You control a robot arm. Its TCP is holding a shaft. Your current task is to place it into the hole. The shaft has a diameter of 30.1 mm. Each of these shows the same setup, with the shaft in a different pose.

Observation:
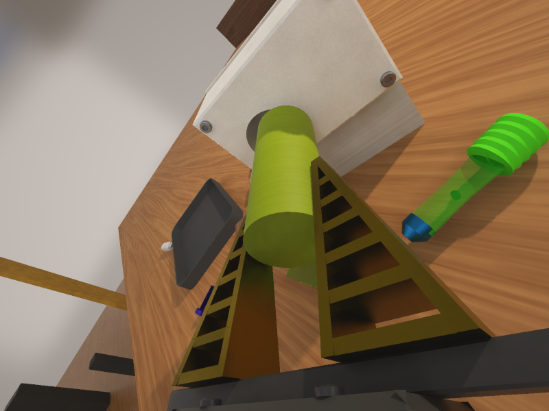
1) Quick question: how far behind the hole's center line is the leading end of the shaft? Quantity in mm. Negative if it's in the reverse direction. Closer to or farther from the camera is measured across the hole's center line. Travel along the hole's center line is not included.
-3.8
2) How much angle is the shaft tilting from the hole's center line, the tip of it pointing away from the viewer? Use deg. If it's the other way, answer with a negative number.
2
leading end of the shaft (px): (285, 132)

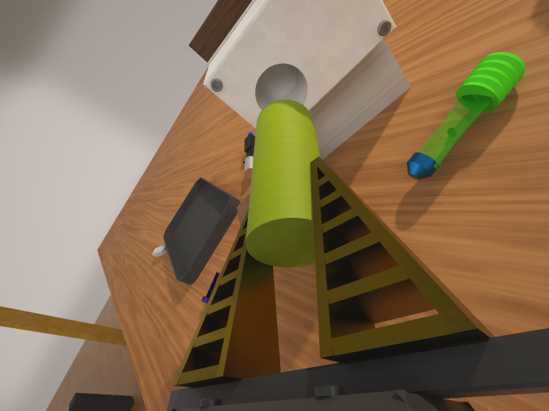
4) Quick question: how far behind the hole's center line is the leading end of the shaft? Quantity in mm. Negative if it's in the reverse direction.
6.7
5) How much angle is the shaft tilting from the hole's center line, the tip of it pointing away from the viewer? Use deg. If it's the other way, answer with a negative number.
-3
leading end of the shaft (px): (284, 127)

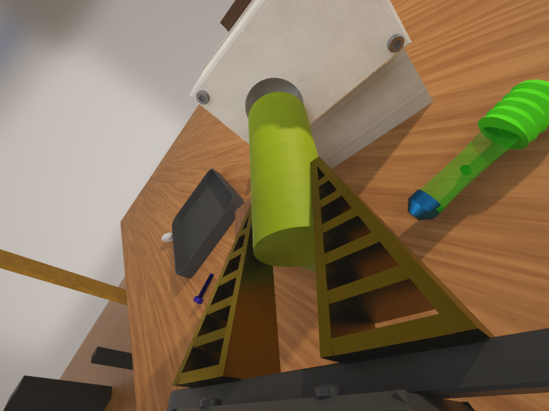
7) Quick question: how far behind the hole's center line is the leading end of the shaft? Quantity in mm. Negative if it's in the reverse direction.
1.6
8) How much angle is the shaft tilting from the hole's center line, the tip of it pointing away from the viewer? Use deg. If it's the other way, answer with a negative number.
-7
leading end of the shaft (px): (277, 119)

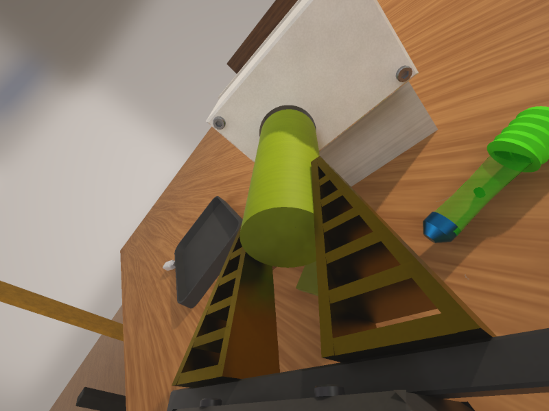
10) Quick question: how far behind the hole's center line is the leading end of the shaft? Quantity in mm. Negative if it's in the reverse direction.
0.4
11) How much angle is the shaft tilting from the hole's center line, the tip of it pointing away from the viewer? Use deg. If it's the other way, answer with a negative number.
-2
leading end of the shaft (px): (288, 136)

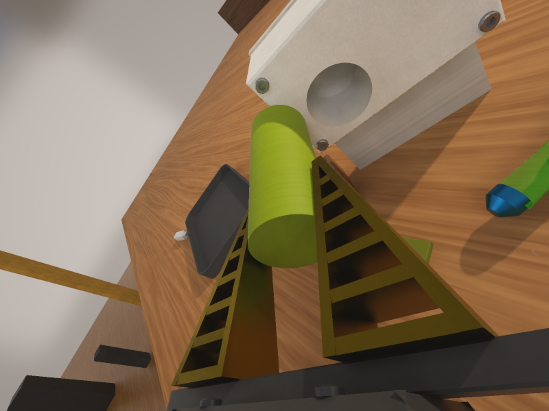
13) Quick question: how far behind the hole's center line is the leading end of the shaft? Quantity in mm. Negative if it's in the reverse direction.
10.6
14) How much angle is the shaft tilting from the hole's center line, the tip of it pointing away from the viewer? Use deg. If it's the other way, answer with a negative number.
2
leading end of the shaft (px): (278, 132)

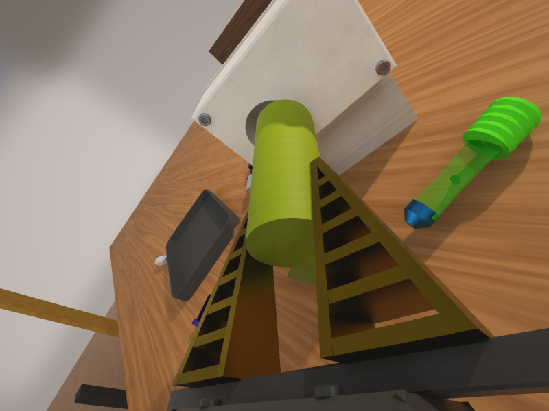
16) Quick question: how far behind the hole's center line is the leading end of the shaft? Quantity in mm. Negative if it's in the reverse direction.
-3.7
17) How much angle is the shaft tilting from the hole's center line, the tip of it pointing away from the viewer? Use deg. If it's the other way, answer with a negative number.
-6
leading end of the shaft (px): (284, 127)

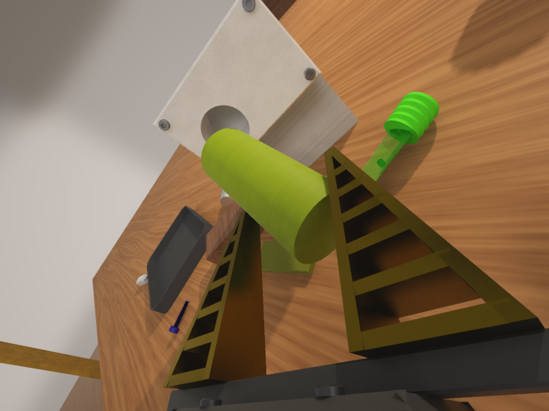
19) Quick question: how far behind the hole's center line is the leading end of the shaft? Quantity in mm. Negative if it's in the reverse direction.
0.3
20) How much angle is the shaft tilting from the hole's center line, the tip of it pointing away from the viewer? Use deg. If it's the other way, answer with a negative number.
9
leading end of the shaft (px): (227, 156)

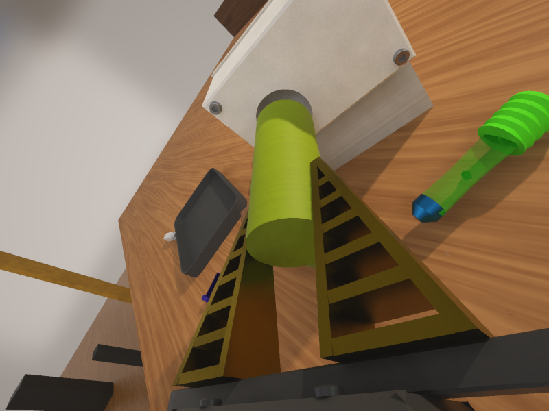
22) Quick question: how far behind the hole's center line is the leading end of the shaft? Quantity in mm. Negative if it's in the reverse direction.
0.0
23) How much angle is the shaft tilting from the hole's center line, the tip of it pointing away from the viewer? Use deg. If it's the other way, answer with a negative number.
0
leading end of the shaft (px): (284, 127)
